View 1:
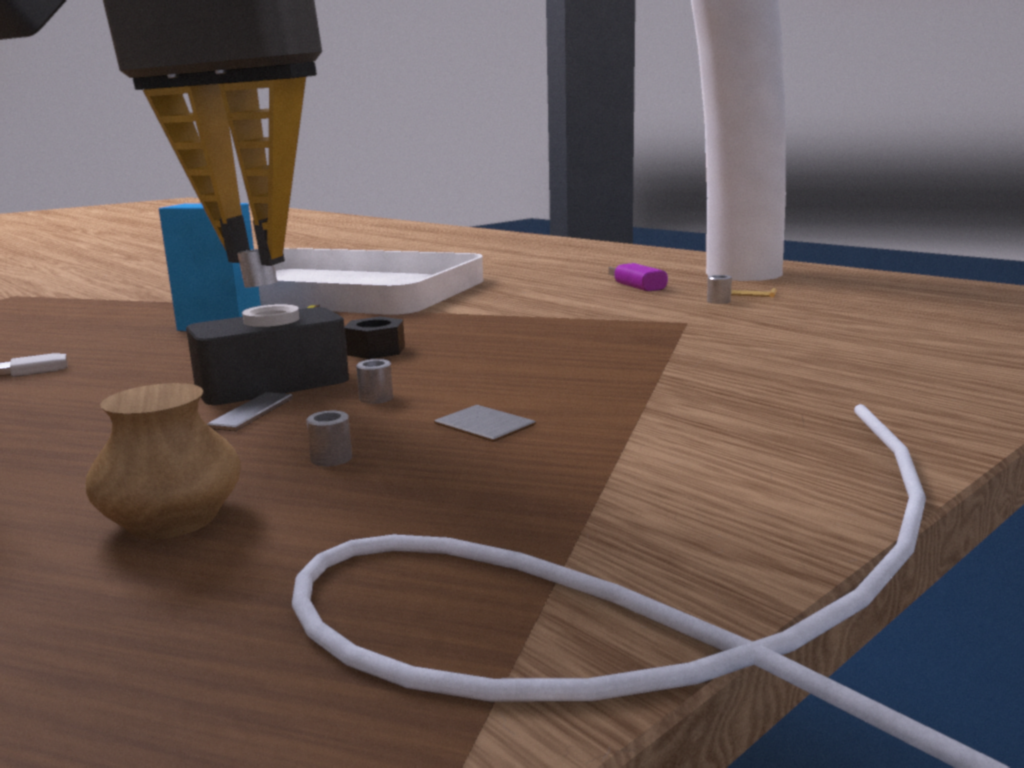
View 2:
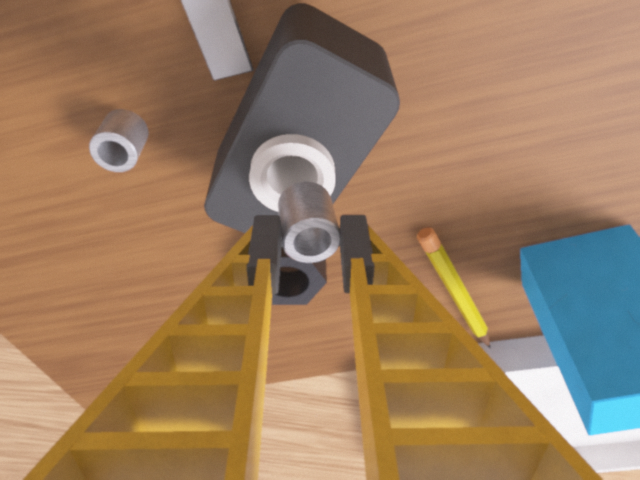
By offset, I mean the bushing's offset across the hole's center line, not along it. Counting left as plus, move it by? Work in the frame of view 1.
-3 mm

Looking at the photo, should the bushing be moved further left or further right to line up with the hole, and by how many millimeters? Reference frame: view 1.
Further right, 3 mm

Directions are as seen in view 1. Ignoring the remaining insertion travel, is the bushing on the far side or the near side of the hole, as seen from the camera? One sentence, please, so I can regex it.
It is on the far side.

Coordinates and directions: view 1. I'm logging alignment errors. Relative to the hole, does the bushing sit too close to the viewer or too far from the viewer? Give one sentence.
It sits too far from the viewer.

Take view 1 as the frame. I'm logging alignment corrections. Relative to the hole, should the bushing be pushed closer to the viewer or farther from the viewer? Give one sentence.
It should be pushed closer to the viewer.

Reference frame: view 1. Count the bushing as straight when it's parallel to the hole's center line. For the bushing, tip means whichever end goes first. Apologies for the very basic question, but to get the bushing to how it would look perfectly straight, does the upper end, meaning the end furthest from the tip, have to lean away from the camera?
No

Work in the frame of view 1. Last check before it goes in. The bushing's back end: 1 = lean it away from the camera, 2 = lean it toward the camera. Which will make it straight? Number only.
2

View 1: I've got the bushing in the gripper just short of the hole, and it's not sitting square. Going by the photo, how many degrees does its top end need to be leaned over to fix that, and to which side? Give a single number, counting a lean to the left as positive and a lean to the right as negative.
-5°

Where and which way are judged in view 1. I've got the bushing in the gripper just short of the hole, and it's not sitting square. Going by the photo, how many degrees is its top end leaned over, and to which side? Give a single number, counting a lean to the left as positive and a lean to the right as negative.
5°

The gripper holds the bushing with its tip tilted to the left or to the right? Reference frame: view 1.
The tip is tilted to the right.
